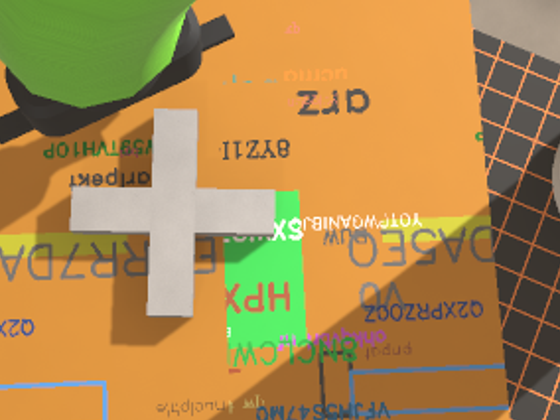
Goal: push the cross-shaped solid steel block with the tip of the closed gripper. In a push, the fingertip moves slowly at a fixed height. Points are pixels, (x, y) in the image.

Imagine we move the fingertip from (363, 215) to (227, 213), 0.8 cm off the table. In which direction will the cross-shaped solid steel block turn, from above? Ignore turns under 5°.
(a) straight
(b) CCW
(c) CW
a
